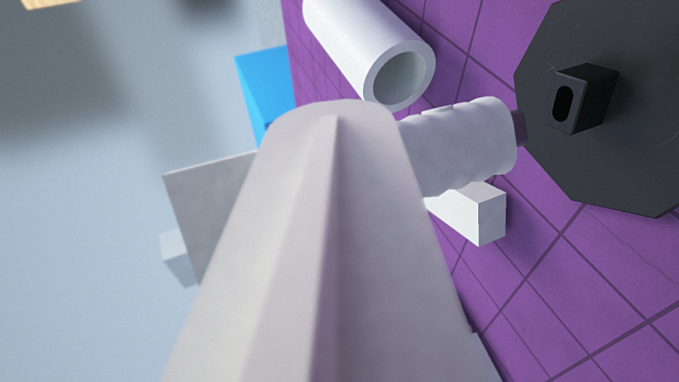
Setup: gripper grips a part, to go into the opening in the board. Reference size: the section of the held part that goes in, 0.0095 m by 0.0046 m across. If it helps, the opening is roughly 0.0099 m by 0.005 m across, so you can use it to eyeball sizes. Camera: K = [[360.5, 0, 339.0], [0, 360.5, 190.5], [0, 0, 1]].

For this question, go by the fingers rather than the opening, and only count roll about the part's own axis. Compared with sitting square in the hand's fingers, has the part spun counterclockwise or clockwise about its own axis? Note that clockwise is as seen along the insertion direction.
Counterclockwise
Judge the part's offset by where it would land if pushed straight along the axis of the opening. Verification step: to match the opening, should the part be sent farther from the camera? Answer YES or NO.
YES
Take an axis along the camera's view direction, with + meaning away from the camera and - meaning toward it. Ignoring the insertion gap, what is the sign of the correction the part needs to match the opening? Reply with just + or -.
+
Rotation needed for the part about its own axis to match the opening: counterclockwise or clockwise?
Clockwise
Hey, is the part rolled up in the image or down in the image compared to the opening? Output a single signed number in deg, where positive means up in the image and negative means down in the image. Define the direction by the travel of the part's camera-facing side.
+26.1
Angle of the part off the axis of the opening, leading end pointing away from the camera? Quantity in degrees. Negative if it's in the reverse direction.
+2.9
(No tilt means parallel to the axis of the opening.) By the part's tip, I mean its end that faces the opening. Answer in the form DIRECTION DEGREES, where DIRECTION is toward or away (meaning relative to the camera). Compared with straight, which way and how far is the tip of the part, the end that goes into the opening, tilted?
away 2.9
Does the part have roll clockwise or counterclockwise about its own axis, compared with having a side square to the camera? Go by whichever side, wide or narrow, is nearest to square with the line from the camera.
Clockwise
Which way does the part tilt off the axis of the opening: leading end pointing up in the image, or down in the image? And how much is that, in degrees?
1.7° down
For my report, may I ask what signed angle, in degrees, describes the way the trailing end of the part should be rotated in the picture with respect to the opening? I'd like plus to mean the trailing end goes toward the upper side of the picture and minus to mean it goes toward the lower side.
-1.7°
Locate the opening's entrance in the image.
[562, 104]
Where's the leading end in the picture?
[519, 127]
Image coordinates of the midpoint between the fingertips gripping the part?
[339, 164]
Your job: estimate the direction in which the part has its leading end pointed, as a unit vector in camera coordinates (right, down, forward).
[0.92, -0.28, 0.29]
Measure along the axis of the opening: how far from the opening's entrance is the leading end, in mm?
15.8 mm
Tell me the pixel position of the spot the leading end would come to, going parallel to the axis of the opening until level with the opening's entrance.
[567, 111]
